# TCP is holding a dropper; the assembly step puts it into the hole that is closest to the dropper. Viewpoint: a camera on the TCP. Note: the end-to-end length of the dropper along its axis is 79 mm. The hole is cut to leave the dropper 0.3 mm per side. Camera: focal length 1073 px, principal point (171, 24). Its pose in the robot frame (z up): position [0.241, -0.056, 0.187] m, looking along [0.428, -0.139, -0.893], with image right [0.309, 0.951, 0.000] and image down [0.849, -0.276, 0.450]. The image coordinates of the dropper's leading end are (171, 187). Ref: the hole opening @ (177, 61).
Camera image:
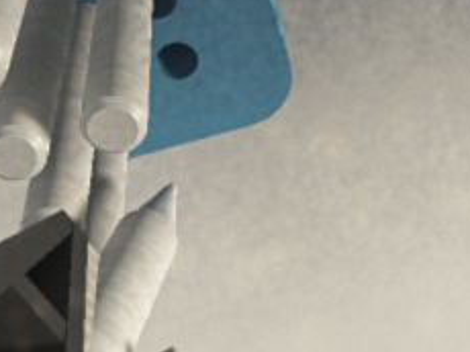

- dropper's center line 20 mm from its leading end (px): (144, 240)
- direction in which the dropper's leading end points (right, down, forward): [0.17, -0.19, 0.97]
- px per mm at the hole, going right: 5.7
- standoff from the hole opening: 40 mm
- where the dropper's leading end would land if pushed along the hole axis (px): (171, 55)
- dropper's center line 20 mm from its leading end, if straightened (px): (171, 280)
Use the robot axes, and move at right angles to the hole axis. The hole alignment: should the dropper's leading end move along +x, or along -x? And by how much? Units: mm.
1 mm +x
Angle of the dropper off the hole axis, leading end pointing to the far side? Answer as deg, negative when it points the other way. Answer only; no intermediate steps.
+16
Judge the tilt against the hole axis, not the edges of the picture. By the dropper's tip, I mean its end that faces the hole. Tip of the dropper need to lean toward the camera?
Yes
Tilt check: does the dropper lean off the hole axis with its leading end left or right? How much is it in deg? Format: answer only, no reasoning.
10 deg right
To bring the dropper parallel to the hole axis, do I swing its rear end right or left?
right
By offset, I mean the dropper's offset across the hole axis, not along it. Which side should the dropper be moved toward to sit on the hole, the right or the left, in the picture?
right
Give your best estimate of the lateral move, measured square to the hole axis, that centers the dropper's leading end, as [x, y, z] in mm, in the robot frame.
[1.3, 0.6, 0.0]
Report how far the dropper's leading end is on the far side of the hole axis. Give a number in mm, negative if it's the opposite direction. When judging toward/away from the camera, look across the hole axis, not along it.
-1
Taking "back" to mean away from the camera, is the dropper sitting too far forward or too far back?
too far forward
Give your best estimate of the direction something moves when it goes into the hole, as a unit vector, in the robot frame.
[0.00, 0.00, -1.00]
